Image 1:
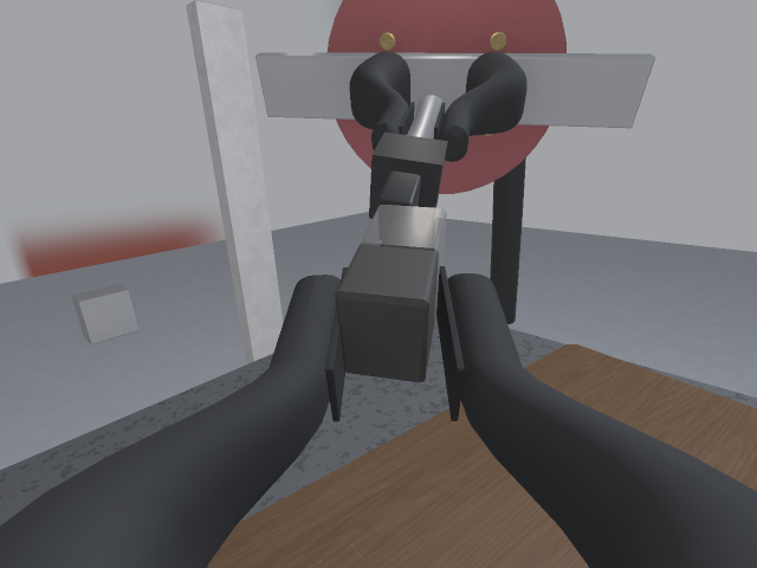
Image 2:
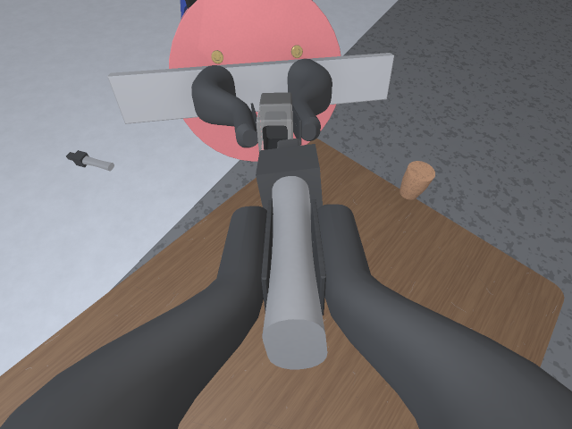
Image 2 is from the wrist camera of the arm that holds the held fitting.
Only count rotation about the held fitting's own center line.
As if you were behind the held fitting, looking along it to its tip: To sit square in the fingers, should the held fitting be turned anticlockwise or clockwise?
Clockwise
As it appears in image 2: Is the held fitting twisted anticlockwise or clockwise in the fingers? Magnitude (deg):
6 degrees anticlockwise
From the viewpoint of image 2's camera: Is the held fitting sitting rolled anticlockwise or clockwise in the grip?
Anticlockwise
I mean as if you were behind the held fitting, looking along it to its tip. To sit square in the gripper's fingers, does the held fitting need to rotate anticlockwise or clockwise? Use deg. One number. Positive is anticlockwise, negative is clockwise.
-6
